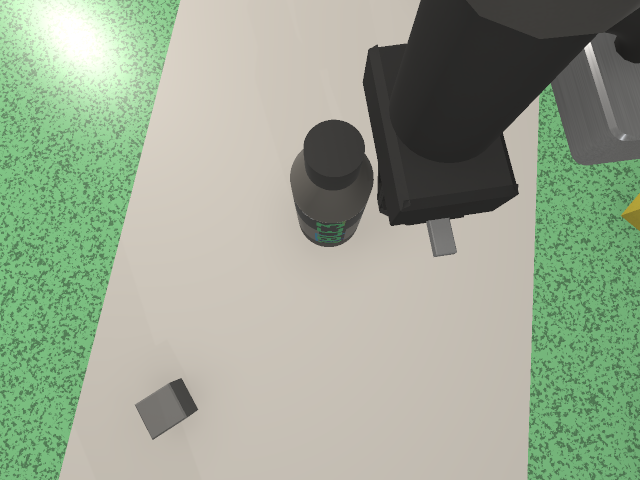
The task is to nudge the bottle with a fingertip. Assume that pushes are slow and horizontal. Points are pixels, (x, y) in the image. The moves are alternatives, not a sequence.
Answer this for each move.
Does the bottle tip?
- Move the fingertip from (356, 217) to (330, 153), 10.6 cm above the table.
Yes
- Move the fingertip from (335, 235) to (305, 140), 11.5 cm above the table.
Yes
